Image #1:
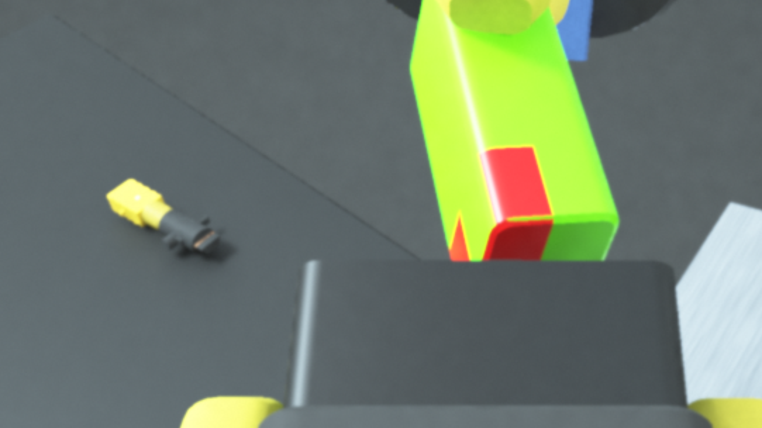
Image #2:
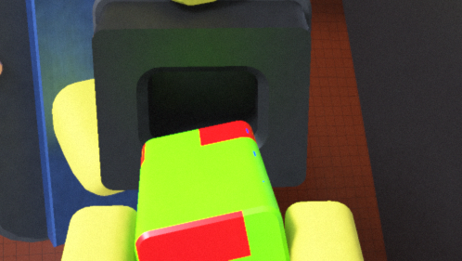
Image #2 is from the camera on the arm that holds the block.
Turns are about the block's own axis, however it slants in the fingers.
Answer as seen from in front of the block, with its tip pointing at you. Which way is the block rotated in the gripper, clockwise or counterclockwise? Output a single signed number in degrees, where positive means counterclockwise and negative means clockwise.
-11
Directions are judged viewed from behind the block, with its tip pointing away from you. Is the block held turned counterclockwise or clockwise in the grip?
counterclockwise
